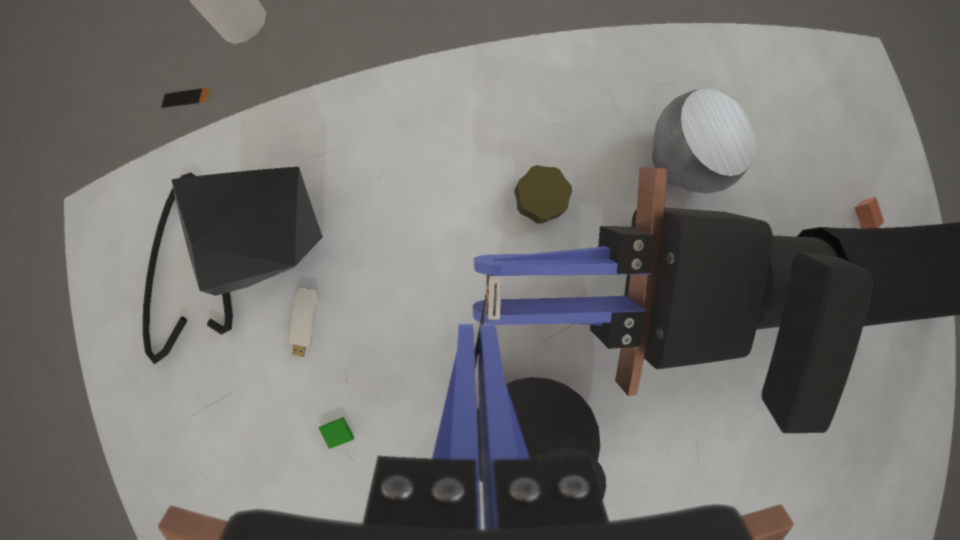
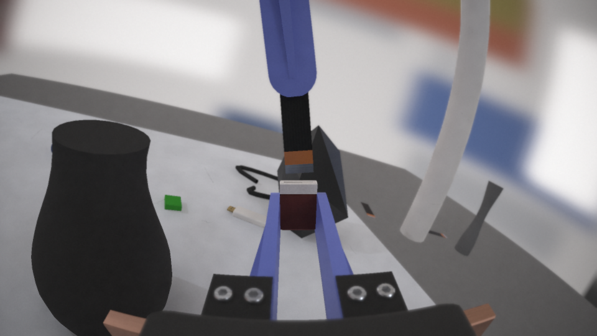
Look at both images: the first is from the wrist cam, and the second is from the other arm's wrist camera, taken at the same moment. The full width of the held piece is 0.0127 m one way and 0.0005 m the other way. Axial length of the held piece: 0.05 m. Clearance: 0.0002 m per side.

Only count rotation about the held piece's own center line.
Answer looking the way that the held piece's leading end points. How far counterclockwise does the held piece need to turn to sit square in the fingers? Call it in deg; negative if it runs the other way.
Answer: 3
